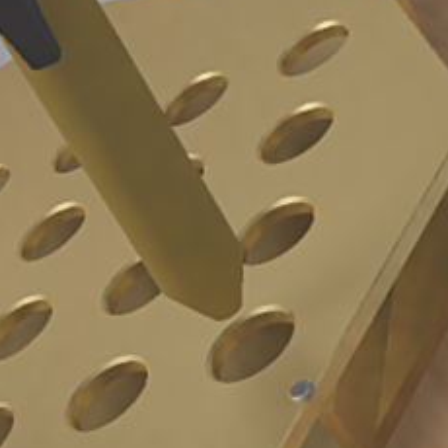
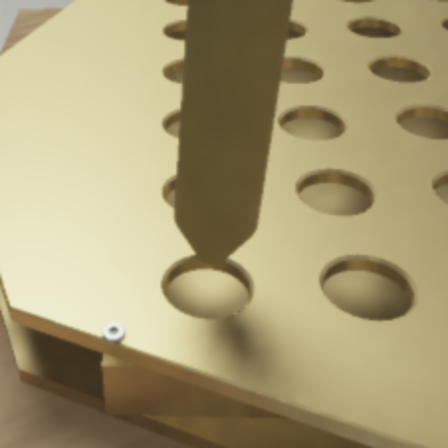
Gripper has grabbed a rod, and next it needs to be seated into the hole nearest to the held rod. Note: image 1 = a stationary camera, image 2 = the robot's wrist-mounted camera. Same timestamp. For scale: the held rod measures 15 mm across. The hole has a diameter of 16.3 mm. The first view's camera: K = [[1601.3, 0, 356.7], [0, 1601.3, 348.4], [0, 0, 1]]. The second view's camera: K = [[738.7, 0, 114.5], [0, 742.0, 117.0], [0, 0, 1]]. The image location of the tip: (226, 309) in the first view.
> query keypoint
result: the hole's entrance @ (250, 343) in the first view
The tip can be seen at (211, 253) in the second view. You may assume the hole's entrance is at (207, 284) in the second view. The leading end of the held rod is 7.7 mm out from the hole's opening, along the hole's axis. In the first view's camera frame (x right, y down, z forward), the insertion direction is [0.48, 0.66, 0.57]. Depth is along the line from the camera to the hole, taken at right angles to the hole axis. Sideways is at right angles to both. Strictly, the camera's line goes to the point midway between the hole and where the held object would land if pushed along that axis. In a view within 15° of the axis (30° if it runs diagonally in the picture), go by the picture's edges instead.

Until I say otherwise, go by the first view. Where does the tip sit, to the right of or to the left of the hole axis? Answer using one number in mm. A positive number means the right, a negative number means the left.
0

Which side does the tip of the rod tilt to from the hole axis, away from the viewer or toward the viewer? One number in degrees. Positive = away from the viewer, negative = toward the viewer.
0

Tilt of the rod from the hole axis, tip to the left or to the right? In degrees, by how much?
6° left

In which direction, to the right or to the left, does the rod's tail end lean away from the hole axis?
Right

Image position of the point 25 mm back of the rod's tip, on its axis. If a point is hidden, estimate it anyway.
(155, 192)

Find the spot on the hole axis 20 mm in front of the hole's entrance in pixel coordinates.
(185, 260)

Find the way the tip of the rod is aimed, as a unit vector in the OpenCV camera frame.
[0.40, 0.72, 0.56]

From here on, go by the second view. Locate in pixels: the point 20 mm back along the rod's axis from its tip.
(221, 168)

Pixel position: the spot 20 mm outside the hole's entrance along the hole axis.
(209, 198)

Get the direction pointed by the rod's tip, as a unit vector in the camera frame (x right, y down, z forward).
[0.00, 0.82, 0.58]

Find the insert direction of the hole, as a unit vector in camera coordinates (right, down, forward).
[0.04, 0.86, 0.50]

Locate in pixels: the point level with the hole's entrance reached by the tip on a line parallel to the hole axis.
(210, 285)

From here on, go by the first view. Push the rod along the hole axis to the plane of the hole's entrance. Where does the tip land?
(251, 340)
